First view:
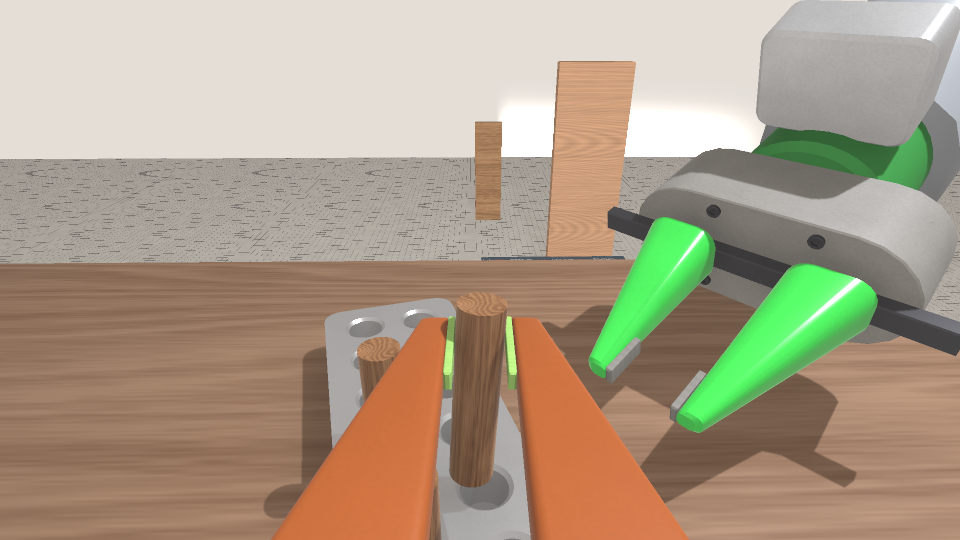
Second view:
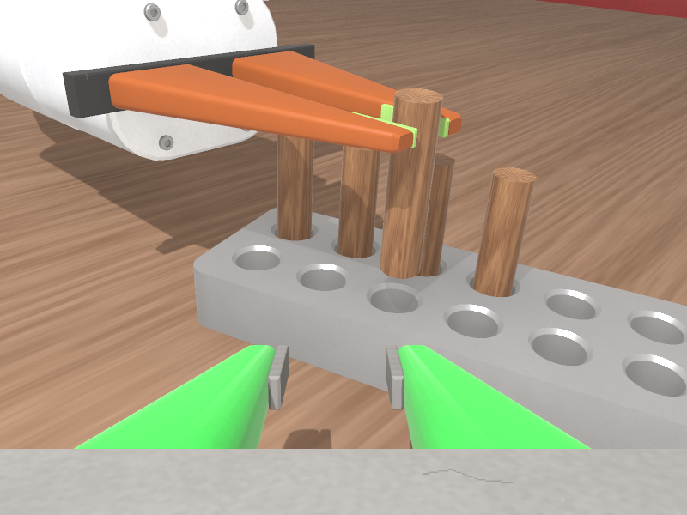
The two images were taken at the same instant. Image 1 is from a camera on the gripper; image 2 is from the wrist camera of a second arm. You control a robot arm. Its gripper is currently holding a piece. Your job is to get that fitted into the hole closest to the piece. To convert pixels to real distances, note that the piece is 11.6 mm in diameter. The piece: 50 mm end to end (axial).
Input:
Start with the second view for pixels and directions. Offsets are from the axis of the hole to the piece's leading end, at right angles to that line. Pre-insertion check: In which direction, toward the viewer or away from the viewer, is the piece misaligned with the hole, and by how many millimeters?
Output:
Away from the viewer, 4 mm

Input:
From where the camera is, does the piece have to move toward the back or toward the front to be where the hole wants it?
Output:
front

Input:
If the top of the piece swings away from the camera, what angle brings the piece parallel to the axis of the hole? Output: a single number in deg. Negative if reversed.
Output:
4

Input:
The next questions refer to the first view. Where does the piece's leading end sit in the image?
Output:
(471, 470)

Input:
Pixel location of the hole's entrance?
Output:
(484, 485)

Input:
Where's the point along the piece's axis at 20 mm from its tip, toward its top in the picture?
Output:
(475, 409)

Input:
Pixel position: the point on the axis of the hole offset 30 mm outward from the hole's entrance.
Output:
(484, 399)

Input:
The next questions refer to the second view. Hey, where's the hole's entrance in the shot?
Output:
(394, 297)

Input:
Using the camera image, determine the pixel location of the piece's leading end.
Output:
(399, 267)

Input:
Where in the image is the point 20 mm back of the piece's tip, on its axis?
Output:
(406, 204)

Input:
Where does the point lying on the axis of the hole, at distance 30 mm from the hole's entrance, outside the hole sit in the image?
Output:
(405, 200)

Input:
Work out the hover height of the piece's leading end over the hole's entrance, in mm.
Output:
8

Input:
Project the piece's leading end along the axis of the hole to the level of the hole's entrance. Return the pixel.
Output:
(397, 290)

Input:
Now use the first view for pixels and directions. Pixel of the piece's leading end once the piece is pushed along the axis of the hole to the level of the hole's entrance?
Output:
(471, 490)

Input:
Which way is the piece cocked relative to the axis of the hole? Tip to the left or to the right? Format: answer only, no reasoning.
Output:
Left

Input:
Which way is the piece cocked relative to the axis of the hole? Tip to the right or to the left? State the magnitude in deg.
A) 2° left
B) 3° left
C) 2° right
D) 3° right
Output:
B

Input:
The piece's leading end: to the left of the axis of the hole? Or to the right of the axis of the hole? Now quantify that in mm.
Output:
4 mm left

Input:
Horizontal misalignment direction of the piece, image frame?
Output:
left
